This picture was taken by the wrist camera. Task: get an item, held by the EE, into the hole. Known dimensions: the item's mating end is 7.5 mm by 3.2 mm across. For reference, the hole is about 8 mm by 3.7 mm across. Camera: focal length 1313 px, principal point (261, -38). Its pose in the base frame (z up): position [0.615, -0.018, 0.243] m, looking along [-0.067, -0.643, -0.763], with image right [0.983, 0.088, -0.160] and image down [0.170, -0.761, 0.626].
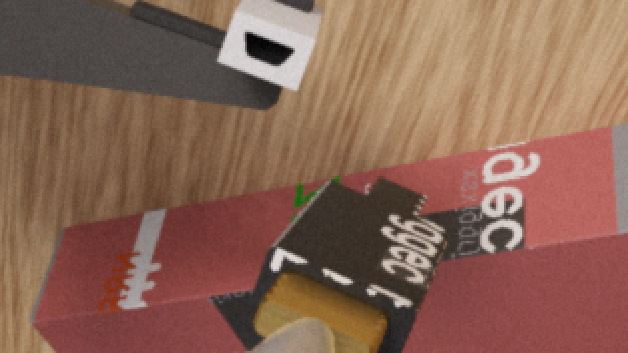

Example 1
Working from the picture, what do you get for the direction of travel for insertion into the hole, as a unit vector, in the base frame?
[0.00, -0.51, -0.86]
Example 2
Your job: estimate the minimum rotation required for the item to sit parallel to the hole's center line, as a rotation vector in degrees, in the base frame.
[2, 9, -5]
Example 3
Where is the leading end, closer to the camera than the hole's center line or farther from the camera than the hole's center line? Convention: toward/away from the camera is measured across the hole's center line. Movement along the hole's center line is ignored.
Farther
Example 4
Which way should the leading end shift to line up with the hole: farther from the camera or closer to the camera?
Closer
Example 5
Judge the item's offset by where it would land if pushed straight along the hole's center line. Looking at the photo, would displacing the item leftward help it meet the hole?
Yes
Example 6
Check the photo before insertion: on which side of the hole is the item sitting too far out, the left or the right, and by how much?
The right, 22 mm
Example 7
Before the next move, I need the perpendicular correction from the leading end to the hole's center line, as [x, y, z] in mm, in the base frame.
[-22.5, 13.4, -7.9]
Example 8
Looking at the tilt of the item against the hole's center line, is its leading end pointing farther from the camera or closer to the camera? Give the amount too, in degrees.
Farther, 2°
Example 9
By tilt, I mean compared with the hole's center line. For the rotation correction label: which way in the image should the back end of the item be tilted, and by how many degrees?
Right, 10°
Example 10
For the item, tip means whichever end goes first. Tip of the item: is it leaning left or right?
Right.
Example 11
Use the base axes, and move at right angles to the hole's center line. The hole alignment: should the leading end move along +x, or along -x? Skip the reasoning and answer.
-x
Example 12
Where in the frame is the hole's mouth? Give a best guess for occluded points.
(266, 50)
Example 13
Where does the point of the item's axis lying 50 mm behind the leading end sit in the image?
(325, 317)
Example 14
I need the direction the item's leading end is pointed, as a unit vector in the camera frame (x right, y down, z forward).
[0.26, -0.09, 0.96]
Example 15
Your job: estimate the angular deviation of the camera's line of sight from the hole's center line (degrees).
14°
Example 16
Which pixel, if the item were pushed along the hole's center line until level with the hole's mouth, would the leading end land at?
(399, 178)
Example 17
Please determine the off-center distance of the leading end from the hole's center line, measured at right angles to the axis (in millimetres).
27 mm
